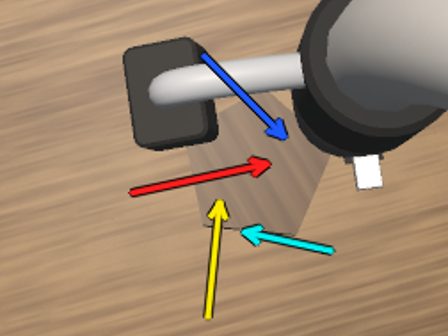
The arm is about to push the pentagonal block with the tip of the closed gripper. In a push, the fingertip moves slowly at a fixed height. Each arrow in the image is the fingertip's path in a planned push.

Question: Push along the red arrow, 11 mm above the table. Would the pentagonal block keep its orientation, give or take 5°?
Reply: Yes
